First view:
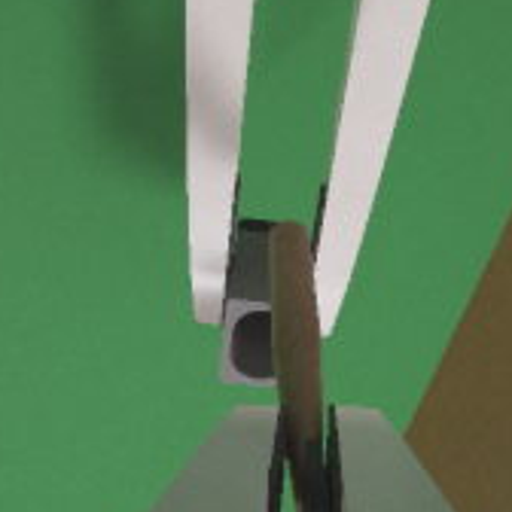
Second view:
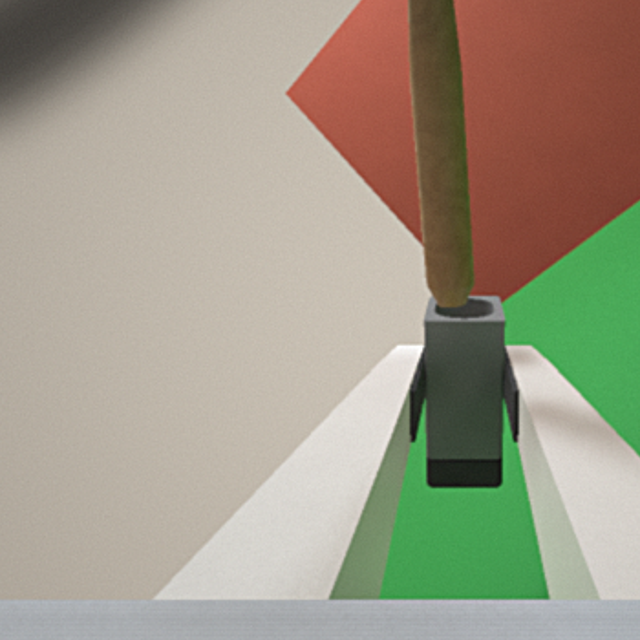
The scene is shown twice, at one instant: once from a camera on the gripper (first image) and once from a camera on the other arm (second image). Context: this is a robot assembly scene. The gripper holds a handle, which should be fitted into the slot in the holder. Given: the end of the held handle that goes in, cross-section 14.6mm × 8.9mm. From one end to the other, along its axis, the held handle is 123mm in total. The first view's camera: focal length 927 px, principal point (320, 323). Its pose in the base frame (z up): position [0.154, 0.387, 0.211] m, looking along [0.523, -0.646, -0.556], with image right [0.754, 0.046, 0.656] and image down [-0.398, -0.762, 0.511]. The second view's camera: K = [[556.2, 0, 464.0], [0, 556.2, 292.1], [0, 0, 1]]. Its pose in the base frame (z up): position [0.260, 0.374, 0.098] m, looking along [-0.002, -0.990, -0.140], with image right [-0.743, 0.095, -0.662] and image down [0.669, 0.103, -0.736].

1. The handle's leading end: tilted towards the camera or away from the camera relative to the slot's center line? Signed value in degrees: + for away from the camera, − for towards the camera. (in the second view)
0
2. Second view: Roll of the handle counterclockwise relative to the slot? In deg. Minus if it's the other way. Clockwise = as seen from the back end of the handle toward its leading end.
+6
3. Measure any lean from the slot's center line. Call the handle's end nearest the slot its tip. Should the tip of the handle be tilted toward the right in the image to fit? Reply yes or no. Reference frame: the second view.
no
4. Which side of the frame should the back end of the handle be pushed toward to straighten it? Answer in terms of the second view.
Right
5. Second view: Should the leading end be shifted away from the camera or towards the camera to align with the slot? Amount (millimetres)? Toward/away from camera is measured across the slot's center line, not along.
away, 35.8 mm
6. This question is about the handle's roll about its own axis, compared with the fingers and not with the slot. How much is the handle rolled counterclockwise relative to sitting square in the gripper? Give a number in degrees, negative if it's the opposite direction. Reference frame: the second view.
0
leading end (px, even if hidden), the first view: (288, 241)
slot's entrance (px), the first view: (261, 345)
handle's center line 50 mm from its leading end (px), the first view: (299, 377)
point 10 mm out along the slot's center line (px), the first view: (259, 369)
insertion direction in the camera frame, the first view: [-0.01, -0.55, 0.84]
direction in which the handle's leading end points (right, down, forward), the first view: [-0.07, -0.55, 0.83]
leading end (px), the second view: (451, 301)
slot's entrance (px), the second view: (464, 307)
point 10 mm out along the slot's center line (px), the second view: (464, 269)
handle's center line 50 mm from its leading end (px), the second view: (431, 19)
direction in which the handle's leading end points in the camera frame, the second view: [0.06, 0.97, 0.23]
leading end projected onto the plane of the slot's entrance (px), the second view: (451, 353)
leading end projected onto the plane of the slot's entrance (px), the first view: (289, 219)
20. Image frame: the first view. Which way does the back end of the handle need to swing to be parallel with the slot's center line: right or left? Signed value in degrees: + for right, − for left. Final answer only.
-4
